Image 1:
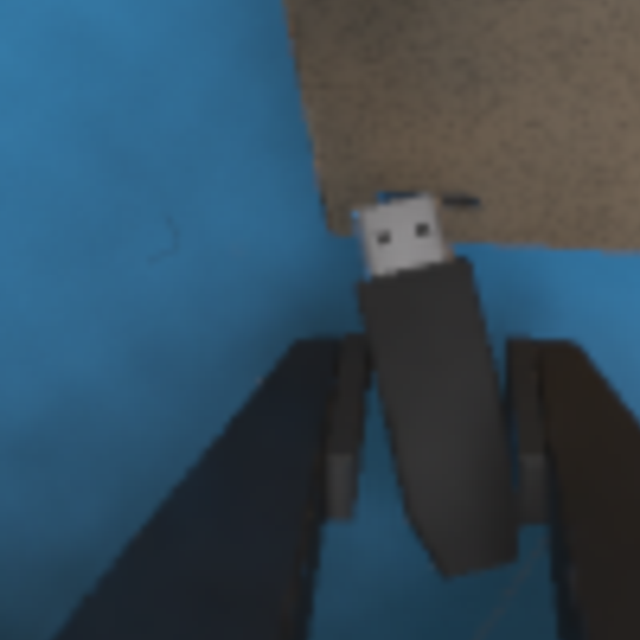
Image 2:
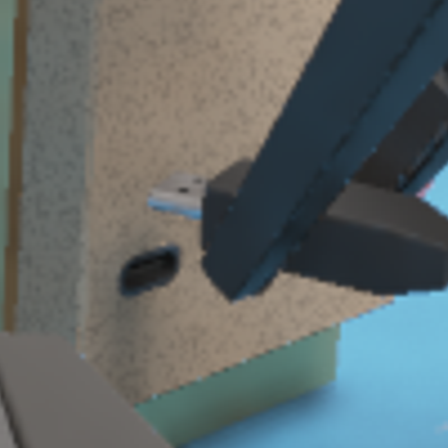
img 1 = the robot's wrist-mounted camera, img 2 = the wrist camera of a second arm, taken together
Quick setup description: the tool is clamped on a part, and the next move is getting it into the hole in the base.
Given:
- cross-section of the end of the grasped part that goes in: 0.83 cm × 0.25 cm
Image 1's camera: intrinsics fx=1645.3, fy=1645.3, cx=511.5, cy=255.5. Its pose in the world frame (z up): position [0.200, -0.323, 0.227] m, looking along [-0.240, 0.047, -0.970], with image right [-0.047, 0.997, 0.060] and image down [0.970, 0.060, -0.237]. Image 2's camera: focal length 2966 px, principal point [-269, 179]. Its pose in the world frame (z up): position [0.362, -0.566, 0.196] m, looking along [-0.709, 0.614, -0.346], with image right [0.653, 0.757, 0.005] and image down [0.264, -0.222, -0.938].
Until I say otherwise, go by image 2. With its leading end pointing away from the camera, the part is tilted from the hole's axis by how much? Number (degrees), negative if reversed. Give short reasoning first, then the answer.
If it were straight, the part would be seen about 53° from end-on
It's seen about 68° from end-on
Its rear end leans 68 - 53 = 15° away from the camera, so its leading end points towards the camera
Final answer: -15

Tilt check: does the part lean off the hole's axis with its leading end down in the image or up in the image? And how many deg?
down, 6 deg

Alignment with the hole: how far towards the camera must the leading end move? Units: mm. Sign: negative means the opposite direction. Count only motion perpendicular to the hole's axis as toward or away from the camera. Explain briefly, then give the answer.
Image 2: leading end at [162, 189], hole at [149, 270]
Image 1: leading end at [395, 202], hole at [430, 200]
Let g be the gap along the axis, d the offset away from image 2's camera, and s the offset downward in image 2
s ≈ -9.1 mm
In image 2 it looks -1.9 mm out along the axis: 0.8 g + 0.6 d + 0.01 s = -1.9
In image 1 it looks -3.1 mm across the axis (right is positive): 0.9 d - 0.44 s = -3.1
Solving: g = 3.7 mm, d = -7.9 mm
Final answer: -7.9

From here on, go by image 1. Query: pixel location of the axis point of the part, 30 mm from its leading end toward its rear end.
[468, 525]

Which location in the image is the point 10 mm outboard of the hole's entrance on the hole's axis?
[424, 298]

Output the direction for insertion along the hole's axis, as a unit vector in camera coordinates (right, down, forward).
[0.05, -0.97, 0.24]

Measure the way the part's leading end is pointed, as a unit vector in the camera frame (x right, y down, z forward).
[-0.23, -0.95, 0.19]

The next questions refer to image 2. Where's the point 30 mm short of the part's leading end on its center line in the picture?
[419, 251]

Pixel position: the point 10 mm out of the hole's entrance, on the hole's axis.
[217, 296]

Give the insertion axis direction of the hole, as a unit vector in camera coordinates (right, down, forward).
[-0.65, -0.26, 0.71]

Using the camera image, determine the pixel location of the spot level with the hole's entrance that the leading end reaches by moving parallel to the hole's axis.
[137, 180]

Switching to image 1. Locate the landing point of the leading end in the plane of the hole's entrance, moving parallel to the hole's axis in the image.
[398, 163]

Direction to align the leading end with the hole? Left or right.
right

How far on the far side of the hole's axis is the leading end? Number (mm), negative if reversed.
-11.7
